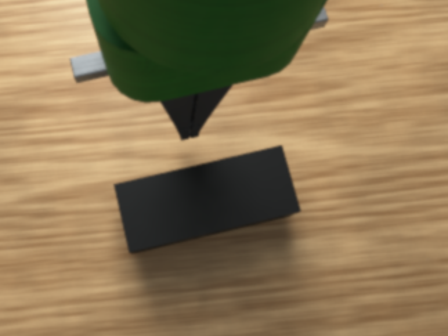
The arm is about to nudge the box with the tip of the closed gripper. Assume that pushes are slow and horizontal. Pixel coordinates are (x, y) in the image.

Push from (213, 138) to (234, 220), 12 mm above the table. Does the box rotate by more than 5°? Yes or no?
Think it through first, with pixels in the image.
In the image, it goes mostly down.
The center of mass is at (204, 201).
The push's line passes right of the center of mass.
Pushing down, right of the center of mass, turns it clockwise.
Answer: Yes
